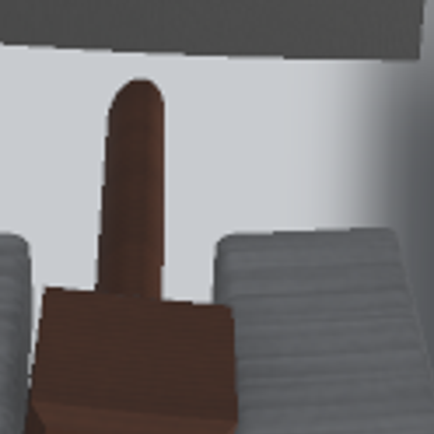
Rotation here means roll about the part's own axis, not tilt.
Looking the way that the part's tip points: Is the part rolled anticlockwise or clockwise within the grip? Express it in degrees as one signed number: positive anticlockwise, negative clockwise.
-8
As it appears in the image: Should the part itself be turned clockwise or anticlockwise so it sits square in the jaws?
anticlockwise
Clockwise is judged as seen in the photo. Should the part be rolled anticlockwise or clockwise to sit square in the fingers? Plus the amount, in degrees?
anticlockwise, 8°
